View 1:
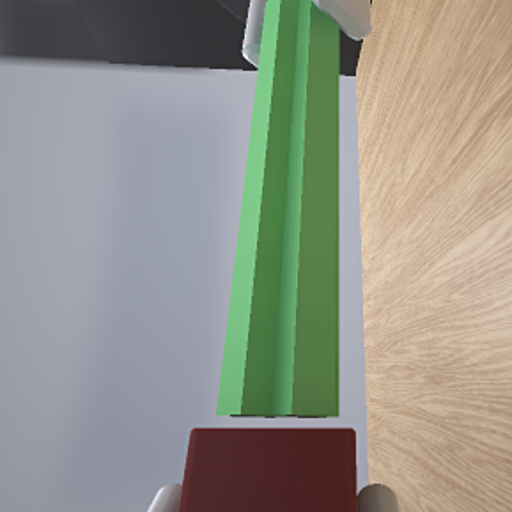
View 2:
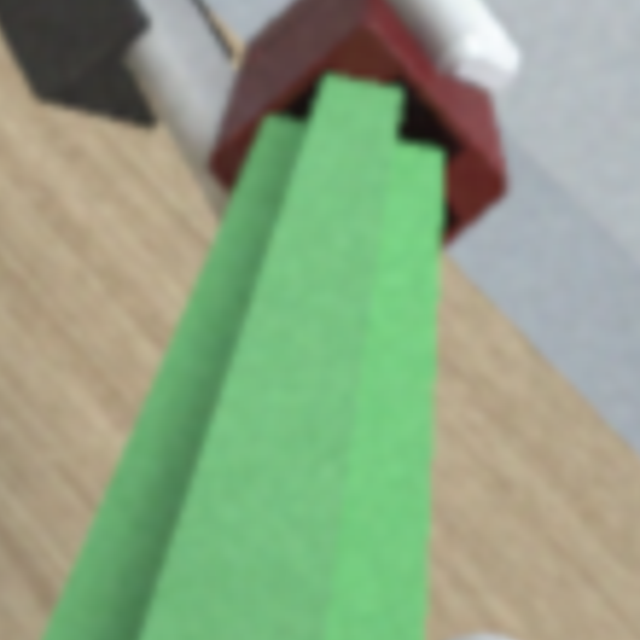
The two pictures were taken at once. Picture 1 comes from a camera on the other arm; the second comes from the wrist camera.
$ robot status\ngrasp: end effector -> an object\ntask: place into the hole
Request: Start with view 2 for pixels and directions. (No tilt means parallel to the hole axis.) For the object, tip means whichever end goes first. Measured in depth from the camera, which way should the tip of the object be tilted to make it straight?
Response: Toward the camera
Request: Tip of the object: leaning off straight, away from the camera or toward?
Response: Away
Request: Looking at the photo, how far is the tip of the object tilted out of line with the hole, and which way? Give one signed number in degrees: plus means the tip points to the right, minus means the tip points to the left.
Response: 3°
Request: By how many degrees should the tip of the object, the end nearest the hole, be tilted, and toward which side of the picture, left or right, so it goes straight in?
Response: 3° to the left
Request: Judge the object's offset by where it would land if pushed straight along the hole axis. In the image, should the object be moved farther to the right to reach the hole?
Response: Yes
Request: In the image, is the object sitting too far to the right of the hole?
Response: No
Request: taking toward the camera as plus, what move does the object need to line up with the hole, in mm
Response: -1.4 mm
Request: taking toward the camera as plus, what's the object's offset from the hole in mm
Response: +1.4 mm
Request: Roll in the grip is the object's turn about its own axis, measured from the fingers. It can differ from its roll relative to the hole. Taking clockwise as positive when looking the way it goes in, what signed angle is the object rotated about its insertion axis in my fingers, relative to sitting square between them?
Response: 10°
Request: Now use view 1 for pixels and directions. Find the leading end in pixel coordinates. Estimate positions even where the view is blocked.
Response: [279, 416]
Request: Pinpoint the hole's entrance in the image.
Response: [280, 433]
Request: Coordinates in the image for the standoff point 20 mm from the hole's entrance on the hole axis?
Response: [286, 322]
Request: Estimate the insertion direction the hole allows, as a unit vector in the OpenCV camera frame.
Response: [0.00, 0.83, -0.56]
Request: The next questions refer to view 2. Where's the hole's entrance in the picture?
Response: [358, 176]
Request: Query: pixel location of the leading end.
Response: [348, 172]
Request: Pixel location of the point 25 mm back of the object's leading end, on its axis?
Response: [329, 257]
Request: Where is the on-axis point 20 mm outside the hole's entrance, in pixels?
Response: [354, 250]
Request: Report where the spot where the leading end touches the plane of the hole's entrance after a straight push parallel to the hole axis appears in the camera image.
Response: [348, 163]
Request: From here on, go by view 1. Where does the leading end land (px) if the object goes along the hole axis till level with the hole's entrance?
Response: [278, 432]
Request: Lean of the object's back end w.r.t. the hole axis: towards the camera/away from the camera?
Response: towards
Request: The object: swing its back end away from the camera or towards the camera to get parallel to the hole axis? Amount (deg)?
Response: 4° away
